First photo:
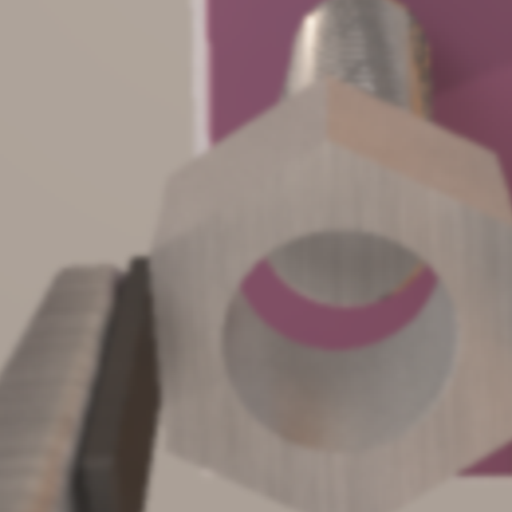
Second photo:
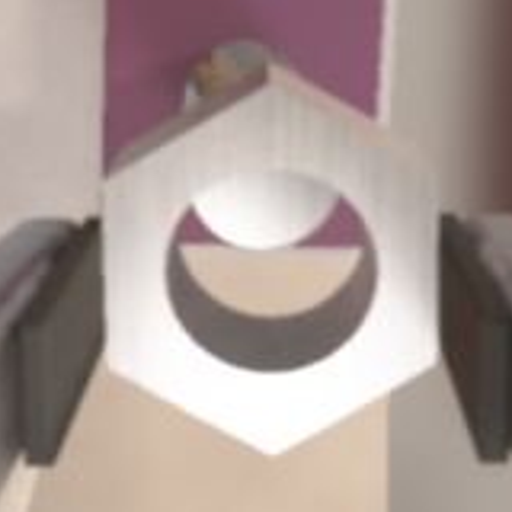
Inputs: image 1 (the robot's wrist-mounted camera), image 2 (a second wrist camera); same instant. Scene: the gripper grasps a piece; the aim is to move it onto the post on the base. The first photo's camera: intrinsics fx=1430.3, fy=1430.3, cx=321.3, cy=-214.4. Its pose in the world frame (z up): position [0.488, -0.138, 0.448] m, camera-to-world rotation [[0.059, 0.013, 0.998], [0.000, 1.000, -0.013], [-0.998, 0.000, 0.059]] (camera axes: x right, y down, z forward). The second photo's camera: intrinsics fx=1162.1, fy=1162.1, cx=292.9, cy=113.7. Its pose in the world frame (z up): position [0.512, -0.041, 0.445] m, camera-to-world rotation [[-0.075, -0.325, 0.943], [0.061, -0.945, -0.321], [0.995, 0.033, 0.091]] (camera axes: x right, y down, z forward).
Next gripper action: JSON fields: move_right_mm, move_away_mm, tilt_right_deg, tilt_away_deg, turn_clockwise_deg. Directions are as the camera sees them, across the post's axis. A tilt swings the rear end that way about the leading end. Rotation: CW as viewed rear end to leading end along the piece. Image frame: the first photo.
{"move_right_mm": 0.5, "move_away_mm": 2.9, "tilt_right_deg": -4, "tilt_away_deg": 0, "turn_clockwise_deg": 0}
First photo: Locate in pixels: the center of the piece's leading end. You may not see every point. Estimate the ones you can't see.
(337, 252)
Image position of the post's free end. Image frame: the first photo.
(345, 225)
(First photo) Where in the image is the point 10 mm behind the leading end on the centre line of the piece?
(339, 302)
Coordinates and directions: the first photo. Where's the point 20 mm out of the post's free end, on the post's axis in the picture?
(336, 319)
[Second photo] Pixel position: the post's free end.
(264, 175)
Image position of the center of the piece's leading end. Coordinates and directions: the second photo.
(271, 226)
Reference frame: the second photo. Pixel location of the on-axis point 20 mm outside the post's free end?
(275, 219)
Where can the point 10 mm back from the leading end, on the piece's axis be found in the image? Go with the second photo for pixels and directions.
(271, 253)
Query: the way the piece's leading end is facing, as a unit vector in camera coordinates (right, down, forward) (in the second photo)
[-0.02, -0.17, 0.98]
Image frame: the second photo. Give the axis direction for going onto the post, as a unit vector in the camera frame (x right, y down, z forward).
[-0.08, -0.18, 0.98]
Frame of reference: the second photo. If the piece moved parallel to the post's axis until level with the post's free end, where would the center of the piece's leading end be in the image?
(264, 199)
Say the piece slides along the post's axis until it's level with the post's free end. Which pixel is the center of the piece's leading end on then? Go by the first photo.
(343, 199)
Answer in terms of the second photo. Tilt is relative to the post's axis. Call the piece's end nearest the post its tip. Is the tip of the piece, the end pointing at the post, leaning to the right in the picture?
Yes
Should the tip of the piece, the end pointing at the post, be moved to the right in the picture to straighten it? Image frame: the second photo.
No
